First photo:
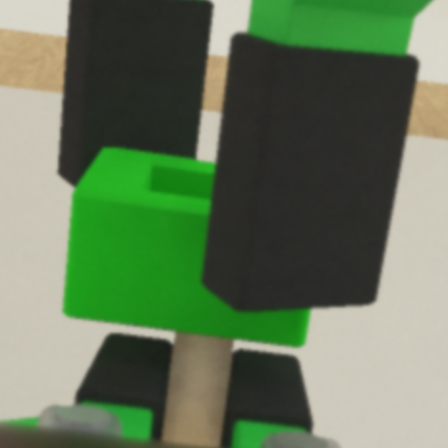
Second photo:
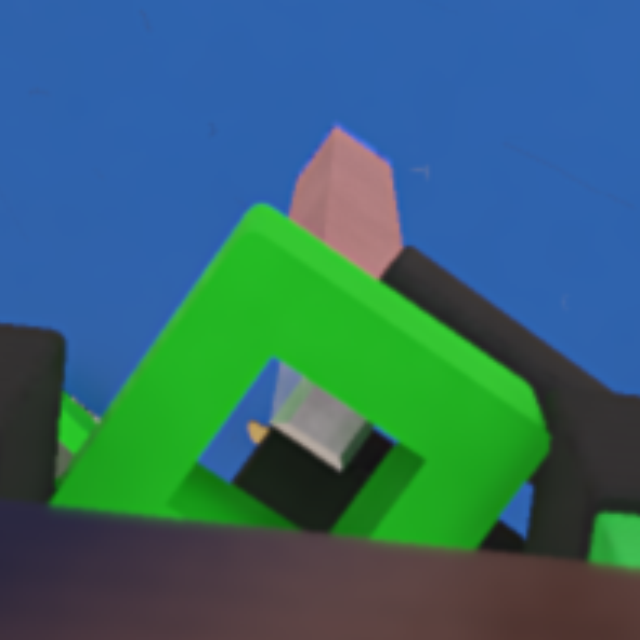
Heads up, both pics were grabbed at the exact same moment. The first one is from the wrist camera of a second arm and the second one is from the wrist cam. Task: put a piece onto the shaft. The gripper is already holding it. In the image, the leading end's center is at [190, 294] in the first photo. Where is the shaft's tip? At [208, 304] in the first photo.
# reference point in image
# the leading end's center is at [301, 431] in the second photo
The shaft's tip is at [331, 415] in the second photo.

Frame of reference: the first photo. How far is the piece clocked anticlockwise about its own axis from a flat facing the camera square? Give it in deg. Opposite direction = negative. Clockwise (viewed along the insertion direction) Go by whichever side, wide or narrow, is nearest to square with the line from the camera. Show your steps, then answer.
Across its leading end, its midline runs from [79, 279] to [301, 309]
Square to the camera, that would run from [78, 280] to [301, 309]
So it's rolled about 1° clockwise
Answer: -1
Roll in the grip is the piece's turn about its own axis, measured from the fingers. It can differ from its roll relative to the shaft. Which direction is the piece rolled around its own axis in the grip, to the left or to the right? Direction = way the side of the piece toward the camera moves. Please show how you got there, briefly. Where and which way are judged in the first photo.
Across its leading end, its midline runs from [79, 279] to [301, 309]
Square in the fingers, that would run from [84, 298] to [286, 291]
So it's rolled about 29° to the left
Answer: Left
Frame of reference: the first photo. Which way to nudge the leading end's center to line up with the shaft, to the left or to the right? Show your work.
Leading end at [190, 294], shaft at [208, 304]
Gap along the axis ≈ 0.5 mm
Pushed straight on, it lands at [190, 298]
Its miss has a component of 19.0 px to the left
Scale that way ≈ 8.83 px/mm
Offset = 19.0 / 8.83 = 2.2 mm
Answer: Right
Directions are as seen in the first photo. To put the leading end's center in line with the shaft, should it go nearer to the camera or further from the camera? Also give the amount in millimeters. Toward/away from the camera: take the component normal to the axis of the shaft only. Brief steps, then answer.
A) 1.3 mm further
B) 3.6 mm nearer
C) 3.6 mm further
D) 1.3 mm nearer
The first photo: leading end at [190, 294], shaft at [208, 304]
The second photo: leading end at [301, 431], shaft at [331, 415]
Let g be the gap along the axis, d the offset away from the first photo's camera, and s the offset to the right in the first photo
s ≈ -2.1 mm
In the first photo it looks 0.8 mm out along the axis: 0.94 g + 0.33 d = 0.8
In the second photo it looks -2.2 mm across the axis (right is positive): -0.85 d + 0.53 s = -2.2
Solving: g = 0.4 mm, d = 1.3 mm
Answer: D
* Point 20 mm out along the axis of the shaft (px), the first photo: [231, 129]
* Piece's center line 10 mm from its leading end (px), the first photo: [201, 210]
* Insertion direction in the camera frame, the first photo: [-0.14, 0.93, 0.35]
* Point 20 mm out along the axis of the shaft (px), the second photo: [327, 498]
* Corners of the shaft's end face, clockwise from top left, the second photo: [323, 374], [374, 408], [338, 457], [287, 423]
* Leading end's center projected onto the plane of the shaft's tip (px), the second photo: [301, 429]
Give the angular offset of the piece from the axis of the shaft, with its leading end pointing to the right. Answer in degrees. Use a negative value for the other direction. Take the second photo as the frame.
0
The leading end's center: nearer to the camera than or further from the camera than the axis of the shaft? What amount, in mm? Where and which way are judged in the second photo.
Further, 1.2 mm
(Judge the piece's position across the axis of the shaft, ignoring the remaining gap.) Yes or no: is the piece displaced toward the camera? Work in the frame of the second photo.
No
